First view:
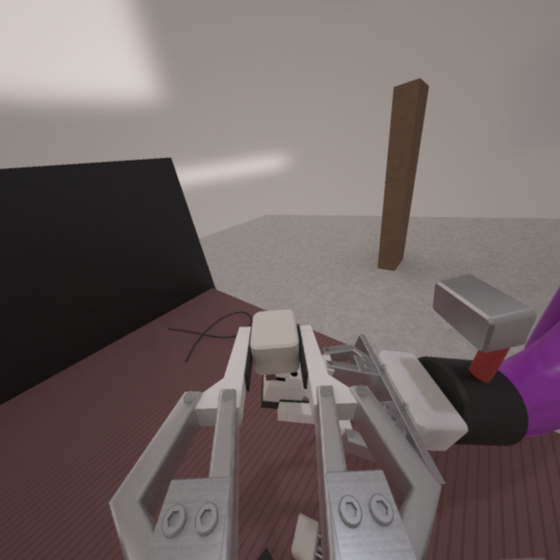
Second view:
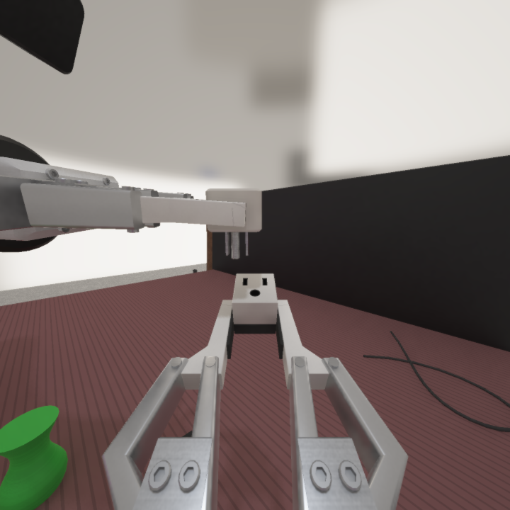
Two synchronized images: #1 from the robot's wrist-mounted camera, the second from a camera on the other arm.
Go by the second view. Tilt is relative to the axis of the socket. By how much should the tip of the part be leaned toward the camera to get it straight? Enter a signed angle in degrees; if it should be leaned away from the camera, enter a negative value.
-18°
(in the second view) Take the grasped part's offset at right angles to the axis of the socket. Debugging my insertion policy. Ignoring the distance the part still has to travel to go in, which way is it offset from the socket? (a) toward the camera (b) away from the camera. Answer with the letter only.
b
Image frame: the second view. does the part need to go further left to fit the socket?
no
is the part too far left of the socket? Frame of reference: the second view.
yes
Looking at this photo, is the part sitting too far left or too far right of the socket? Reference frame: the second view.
It's sitting too far left.
